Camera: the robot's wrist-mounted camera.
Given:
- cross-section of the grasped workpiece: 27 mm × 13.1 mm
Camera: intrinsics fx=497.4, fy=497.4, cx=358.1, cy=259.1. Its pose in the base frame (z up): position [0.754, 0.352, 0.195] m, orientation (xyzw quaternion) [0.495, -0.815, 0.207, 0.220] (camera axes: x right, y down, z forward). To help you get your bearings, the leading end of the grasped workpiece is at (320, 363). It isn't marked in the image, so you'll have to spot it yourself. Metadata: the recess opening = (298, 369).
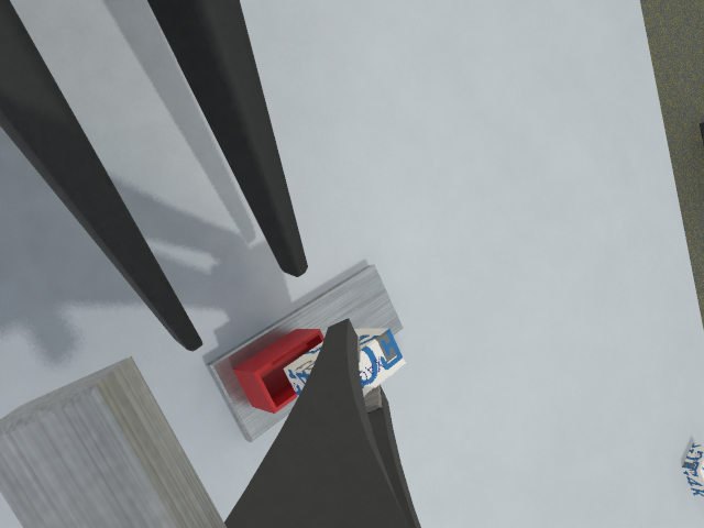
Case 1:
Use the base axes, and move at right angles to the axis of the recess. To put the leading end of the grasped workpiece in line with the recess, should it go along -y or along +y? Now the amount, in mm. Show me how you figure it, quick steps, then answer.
Move down in the image ≈ 3.1 mm, along [-0.79, 0.62, 0.00]
Move farther from the camera ≈ -3.2 mm, along [-0.62, -0.79, 0.00]
y: 3.1 × 0.62 + -3.2 × -0.79 = 4.4 mm
Answer: 4.4 mm +y
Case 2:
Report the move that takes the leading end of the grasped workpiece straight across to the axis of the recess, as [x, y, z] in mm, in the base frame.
[-0.5, 4.4, 0.0]
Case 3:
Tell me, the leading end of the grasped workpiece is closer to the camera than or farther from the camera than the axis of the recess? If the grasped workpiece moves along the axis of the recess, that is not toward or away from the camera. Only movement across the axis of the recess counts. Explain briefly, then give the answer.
Leading end at (320, 363), recess at (298, 369)
Gap along the axis ≈ 10.0 mm
Pushed straight in, it lands at (307, 362)
Its miss has a component of 7.6 px farther from the camera
Scale that way ≈ 2.37 px/mm
Offset = 7.6 / 2.37 = 3.2 mm
Answer: Farther
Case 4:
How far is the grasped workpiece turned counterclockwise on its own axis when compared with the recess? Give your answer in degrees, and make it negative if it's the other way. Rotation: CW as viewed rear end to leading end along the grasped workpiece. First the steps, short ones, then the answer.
Across its leading end, its midline runs from (313, 349) to (327, 377)
Matched to the recess, that would run from (313, 349) to (327, 377)
So it's rolled about 0°
Answer: 0
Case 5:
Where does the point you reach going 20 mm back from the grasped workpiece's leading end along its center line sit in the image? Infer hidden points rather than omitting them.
(351, 366)
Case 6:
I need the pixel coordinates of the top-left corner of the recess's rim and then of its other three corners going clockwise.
(259, 374), (319, 334), (334, 365), (276, 407)
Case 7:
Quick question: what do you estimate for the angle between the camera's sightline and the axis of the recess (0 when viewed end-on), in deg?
28
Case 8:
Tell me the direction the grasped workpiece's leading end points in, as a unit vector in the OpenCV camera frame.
[-0.56, 0.12, 0.82]
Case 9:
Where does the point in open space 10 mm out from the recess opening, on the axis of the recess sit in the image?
(311, 371)
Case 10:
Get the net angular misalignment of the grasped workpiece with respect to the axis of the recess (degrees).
0
